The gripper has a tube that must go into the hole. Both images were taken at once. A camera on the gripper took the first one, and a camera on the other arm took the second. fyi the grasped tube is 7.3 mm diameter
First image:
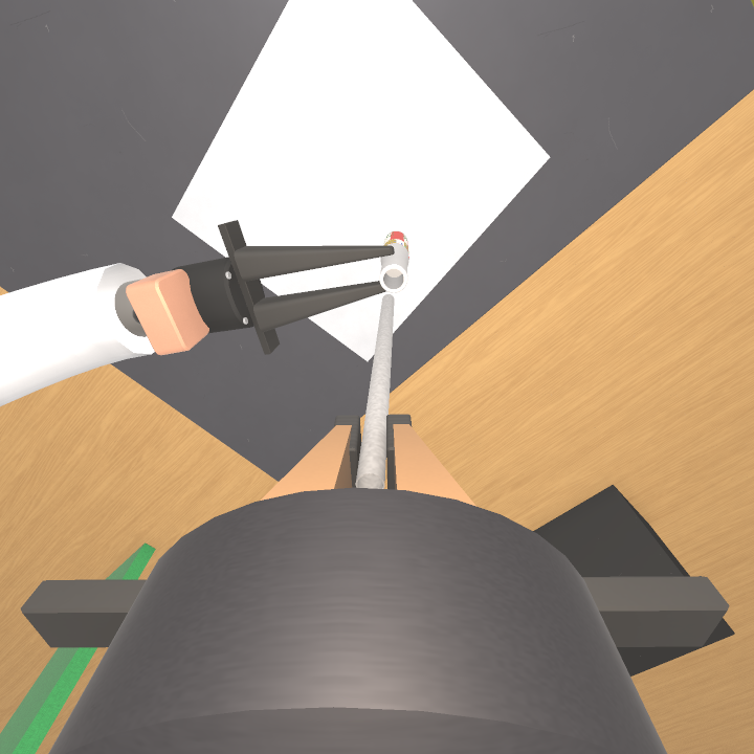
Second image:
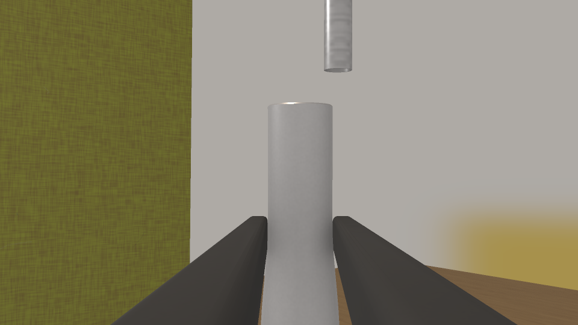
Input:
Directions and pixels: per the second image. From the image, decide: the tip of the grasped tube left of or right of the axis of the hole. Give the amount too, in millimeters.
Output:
Right, 10 mm

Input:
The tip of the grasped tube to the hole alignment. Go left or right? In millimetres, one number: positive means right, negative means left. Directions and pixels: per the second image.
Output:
-10

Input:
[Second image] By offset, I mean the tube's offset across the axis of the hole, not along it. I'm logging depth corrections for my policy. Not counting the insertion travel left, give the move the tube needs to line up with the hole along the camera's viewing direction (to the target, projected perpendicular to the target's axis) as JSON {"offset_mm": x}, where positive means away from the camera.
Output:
{"offset_mm": 4}

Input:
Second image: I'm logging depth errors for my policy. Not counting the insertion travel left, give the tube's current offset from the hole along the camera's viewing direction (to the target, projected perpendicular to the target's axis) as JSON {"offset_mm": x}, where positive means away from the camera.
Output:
{"offset_mm": -4}

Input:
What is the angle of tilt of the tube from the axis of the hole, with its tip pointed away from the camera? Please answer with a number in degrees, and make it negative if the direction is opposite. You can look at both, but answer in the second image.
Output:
0

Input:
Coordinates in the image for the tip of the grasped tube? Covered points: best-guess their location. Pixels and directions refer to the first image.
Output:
[388, 299]

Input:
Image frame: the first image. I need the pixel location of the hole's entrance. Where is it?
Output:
[393, 279]

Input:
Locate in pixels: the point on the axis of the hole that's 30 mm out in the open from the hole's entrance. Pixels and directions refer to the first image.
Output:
[392, 292]

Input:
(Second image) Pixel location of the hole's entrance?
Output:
[300, 105]

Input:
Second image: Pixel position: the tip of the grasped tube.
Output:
[338, 70]

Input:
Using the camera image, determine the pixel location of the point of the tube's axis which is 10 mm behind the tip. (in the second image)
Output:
[338, 31]

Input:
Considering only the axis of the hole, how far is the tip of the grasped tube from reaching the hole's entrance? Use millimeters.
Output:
9 mm

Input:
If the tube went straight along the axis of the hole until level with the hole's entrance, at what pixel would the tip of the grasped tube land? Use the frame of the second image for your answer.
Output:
[338, 103]

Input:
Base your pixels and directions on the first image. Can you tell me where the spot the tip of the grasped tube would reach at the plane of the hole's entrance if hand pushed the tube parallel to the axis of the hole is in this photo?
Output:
[388, 295]
